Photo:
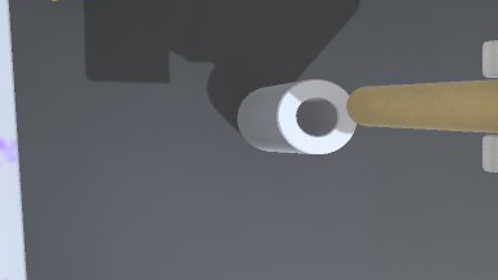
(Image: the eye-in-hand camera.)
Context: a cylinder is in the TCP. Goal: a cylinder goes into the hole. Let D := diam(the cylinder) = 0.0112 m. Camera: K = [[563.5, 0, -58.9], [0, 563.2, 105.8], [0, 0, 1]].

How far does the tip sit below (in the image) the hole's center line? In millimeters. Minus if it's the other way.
-2.0
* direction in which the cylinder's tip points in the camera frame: [0.11, 0.00, 0.99]
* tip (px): (367, 106)
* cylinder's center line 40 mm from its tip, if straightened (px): (490, 97)
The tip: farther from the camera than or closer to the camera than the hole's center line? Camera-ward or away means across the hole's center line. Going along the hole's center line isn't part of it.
farther
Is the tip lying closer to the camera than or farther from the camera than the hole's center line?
farther
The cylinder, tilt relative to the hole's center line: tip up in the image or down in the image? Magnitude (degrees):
up, 3°
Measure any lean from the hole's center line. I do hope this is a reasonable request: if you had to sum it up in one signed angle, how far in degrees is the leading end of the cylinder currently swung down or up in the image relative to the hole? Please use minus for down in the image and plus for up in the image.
+3°
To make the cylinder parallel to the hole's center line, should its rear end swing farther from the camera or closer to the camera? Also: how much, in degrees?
0°
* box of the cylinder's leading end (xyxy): [346, 86, 388, 125]
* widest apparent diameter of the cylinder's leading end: 42 px
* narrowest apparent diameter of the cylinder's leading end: 39 px
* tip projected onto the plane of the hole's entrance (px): (358, 106)
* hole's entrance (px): (317, 116)
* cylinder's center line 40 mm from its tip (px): (489, 106)
